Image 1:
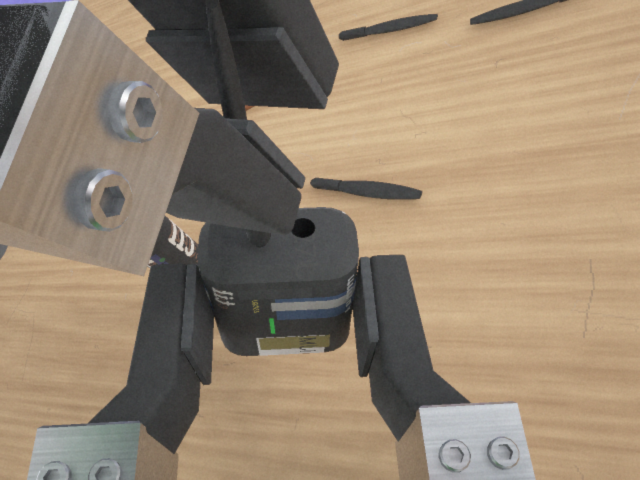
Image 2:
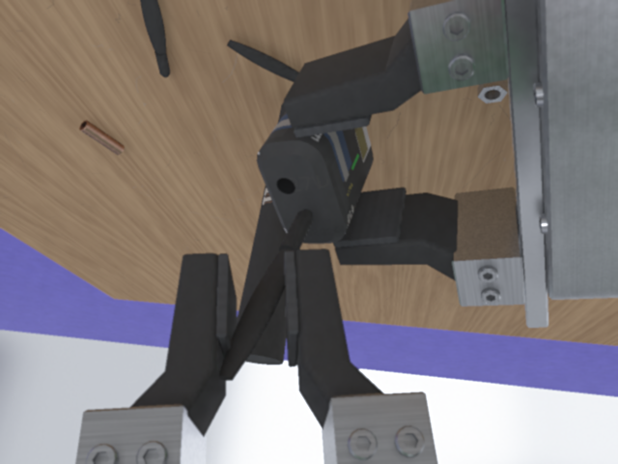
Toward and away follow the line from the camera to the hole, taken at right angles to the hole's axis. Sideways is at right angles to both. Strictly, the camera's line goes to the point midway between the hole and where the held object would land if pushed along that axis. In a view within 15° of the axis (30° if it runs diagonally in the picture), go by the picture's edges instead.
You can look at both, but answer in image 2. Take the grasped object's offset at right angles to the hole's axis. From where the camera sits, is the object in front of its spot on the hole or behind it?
behind
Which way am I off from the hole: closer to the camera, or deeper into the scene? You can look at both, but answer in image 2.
Deeper into the scene.
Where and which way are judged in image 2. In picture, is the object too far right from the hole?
Yes
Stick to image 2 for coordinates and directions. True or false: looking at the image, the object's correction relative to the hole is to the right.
False
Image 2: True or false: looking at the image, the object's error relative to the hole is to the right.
True
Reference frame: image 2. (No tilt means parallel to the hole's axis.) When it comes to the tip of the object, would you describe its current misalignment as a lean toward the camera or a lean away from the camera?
Toward
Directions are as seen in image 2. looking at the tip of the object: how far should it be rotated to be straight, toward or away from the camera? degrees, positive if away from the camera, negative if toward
+3°
